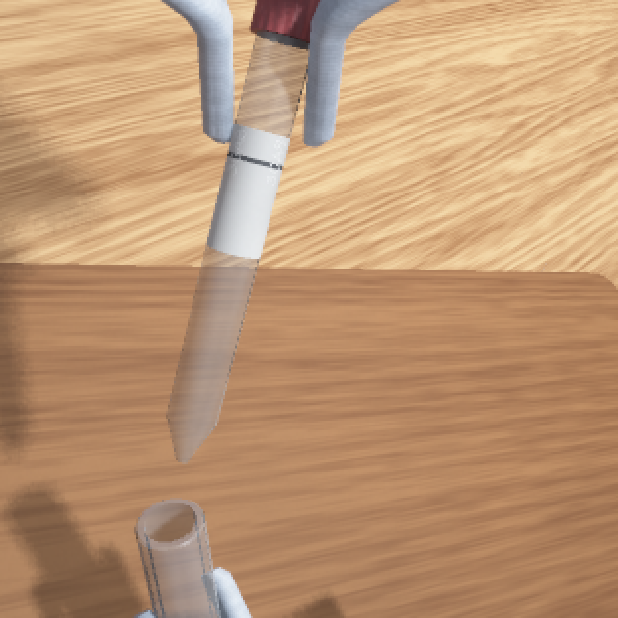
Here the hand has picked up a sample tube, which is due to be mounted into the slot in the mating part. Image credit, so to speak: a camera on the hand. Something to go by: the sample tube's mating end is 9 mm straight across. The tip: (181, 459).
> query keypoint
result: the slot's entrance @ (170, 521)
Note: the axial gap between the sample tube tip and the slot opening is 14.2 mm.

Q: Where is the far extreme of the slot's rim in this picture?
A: (167, 504)
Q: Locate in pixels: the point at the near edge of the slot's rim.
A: (173, 541)
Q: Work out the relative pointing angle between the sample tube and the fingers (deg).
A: 39 degrees
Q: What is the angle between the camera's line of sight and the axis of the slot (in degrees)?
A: 47 degrees
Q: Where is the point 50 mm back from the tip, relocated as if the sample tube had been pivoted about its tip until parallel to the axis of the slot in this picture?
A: (135, 187)
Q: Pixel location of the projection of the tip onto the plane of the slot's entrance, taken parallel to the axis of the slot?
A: (191, 518)
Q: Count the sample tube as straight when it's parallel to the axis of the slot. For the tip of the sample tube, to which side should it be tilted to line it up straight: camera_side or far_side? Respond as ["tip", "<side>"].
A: ["tip", "far_side"]
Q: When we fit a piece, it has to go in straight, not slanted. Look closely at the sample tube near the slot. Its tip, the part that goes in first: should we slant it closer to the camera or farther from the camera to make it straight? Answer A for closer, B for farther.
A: B
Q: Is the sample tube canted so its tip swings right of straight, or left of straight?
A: Left
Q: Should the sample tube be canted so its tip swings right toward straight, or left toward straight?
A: Right
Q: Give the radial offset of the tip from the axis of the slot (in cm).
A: 0.41 cm
